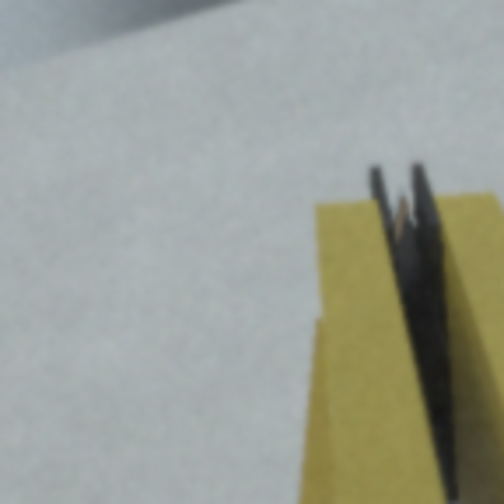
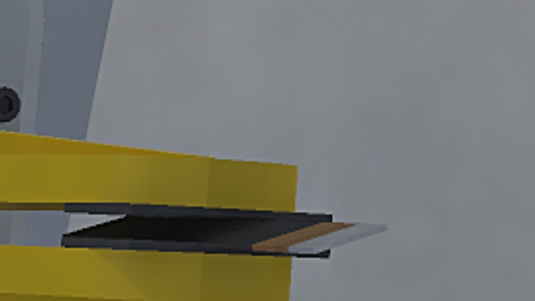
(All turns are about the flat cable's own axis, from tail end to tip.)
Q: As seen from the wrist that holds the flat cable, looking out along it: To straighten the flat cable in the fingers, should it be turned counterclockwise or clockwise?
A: Counterclockwise

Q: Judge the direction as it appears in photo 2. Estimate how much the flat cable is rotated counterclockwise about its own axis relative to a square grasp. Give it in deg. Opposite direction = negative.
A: 17

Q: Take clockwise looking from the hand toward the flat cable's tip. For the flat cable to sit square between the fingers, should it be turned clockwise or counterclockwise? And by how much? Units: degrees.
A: Counterclockwise, 17 degrees

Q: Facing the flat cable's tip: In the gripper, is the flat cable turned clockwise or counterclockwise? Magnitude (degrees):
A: Counterclockwise, 17 degrees

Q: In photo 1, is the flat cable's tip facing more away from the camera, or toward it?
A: Away

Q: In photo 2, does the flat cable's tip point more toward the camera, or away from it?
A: Toward
